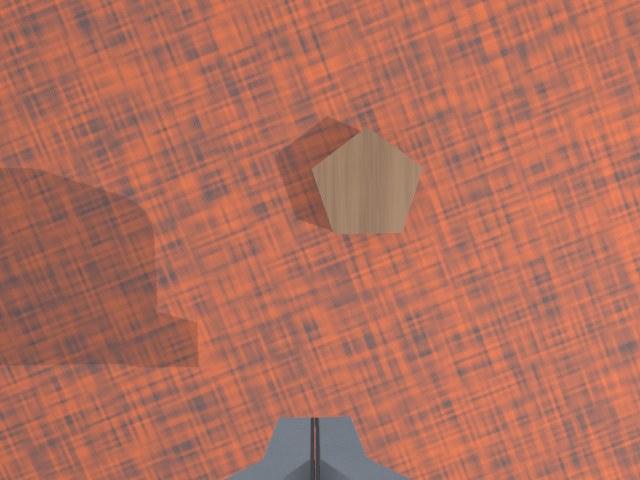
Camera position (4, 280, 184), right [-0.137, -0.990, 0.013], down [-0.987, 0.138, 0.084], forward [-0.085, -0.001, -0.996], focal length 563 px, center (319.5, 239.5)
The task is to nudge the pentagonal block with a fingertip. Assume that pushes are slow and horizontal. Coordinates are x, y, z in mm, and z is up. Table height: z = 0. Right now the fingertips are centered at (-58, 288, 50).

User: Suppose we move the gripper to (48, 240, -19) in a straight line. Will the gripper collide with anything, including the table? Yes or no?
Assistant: Yes
